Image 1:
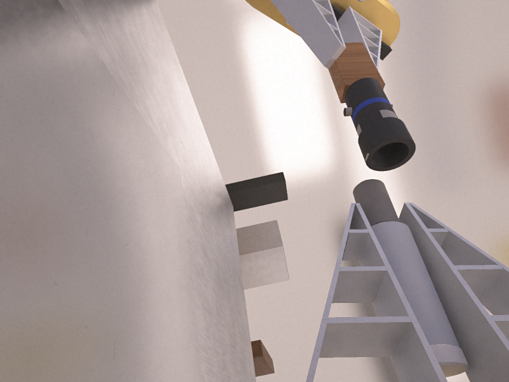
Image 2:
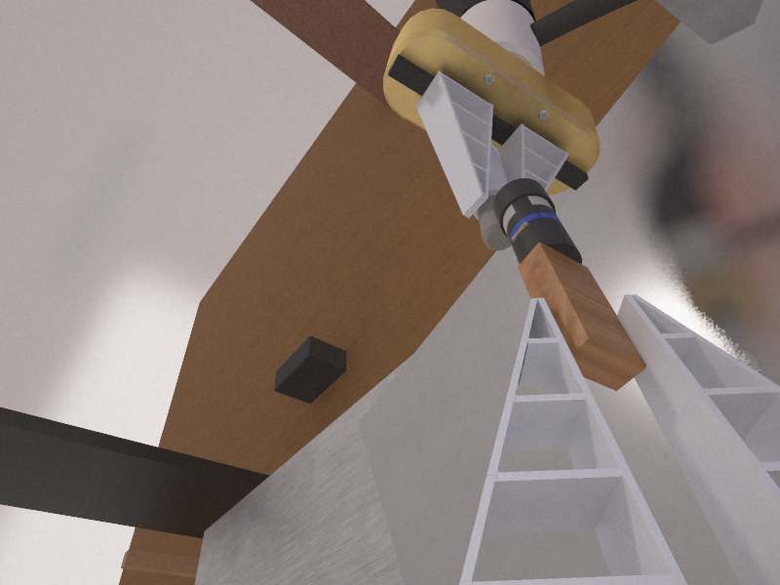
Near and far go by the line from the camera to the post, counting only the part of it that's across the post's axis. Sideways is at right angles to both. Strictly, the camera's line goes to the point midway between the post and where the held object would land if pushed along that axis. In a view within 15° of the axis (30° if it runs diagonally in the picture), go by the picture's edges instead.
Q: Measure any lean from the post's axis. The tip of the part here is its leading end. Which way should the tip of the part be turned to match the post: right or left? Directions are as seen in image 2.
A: Right
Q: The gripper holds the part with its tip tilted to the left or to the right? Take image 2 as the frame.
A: The tip is tilted to the left.
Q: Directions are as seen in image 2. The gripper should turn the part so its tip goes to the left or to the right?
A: So the tip goes to the right.
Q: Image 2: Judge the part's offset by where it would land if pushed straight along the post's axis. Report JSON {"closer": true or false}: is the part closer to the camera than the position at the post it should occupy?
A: {"closer": true}
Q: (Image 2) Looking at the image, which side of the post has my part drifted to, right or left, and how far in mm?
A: Right, 10.5 mm
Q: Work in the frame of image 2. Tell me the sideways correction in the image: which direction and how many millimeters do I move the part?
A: Left, 10.5 mm
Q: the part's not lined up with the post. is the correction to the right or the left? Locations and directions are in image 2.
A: to the left
